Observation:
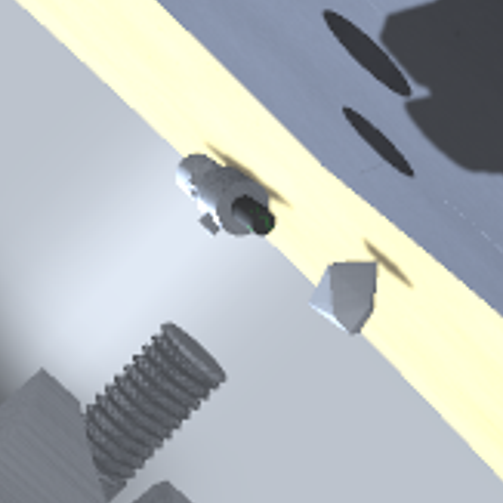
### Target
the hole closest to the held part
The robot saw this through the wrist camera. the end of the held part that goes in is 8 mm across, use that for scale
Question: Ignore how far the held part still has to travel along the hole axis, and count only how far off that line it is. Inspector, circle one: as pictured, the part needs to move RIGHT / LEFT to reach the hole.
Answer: Left
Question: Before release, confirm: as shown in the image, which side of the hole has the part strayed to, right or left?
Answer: Right
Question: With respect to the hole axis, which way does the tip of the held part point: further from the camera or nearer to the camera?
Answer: Nearer
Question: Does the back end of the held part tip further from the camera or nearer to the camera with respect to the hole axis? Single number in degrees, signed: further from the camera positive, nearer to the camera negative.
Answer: 8
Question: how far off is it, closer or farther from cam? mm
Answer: closer, 4.0 mm
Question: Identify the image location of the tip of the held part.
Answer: (197, 349)
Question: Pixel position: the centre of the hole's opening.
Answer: (378, 142)
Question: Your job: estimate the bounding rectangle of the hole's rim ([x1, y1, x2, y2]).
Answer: [342, 106, 414, 177]
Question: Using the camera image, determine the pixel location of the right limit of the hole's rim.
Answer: (413, 177)
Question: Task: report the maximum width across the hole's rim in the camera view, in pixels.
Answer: 100 px
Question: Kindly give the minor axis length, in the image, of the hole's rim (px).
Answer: 18 px
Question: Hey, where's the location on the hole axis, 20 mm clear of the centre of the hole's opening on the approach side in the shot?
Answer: (230, 290)
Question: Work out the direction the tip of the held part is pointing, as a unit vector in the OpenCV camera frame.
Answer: [0.66, -0.69, -0.31]
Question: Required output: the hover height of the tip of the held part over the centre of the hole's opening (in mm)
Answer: 26.1 mm
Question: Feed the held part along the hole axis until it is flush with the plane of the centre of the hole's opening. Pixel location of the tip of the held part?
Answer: (396, 149)
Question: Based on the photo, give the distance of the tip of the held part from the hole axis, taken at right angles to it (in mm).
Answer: 4.3 mm
